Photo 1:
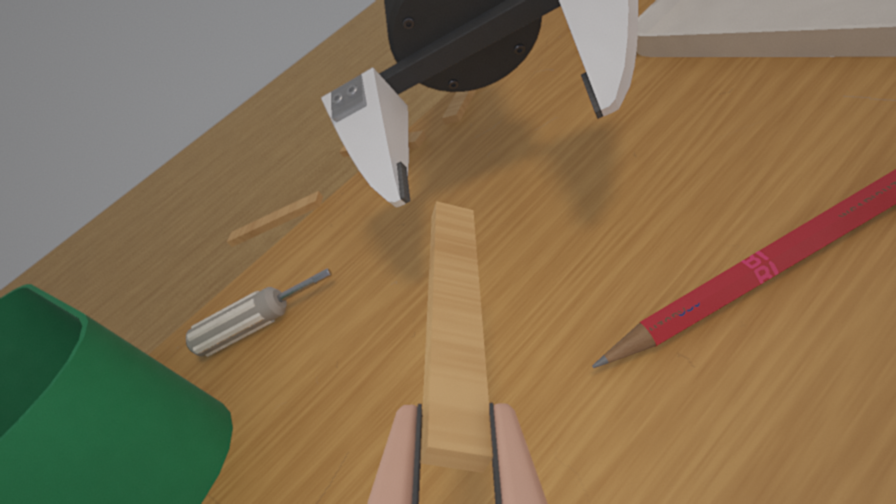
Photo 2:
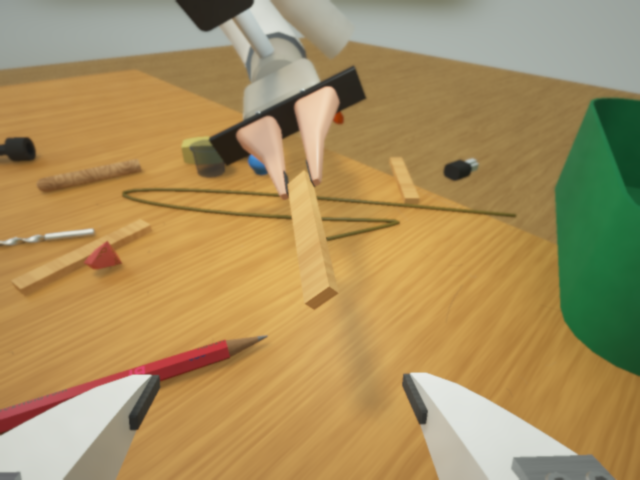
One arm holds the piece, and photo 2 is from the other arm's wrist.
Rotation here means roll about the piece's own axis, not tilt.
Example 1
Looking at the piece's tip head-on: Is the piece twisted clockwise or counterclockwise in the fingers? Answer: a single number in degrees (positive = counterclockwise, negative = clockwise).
+17
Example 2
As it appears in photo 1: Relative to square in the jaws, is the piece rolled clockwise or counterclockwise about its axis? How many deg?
Clockwise, 17°
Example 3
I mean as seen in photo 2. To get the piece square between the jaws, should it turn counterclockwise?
No
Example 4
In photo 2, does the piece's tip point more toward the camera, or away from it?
Toward
